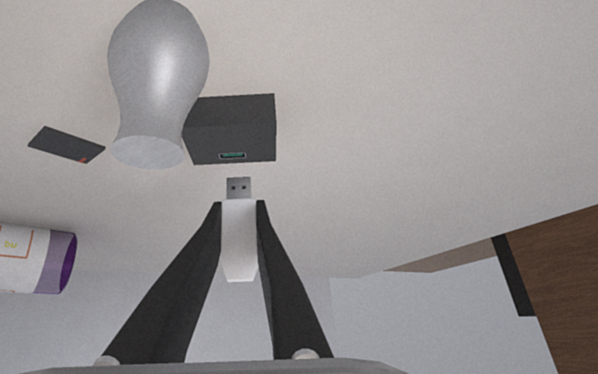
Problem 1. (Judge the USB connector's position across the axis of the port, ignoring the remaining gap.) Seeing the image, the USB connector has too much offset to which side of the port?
The right
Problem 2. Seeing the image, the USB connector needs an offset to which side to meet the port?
The left
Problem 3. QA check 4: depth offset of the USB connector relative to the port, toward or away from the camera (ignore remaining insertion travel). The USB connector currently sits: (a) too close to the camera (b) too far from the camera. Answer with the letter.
b
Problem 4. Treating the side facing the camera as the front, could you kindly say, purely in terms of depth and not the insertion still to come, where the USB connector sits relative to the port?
Behind it
